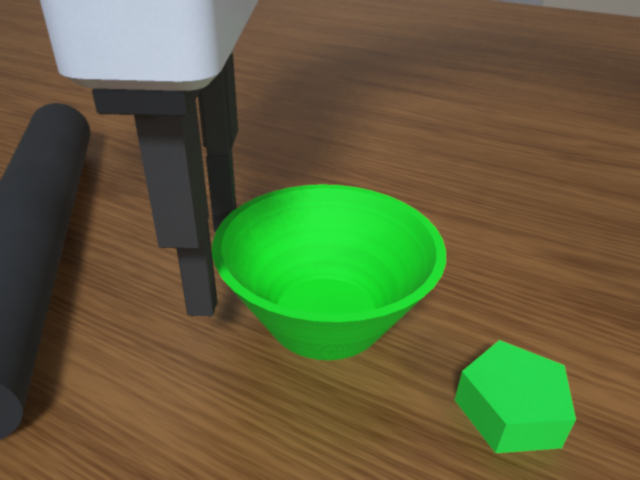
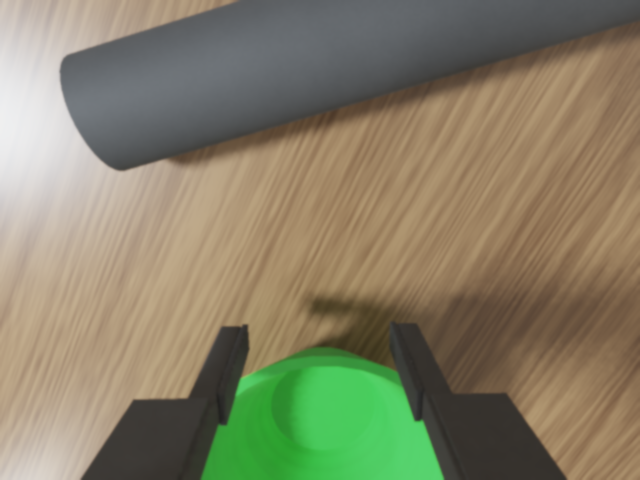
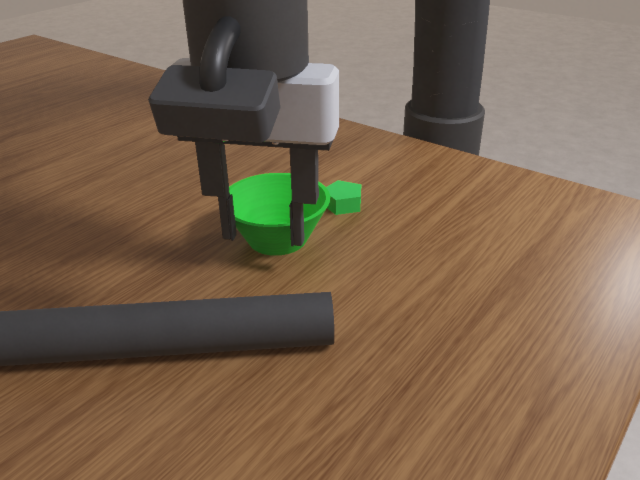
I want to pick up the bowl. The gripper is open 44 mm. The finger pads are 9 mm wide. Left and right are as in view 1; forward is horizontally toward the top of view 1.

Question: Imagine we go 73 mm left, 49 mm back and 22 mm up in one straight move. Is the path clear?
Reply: Yes
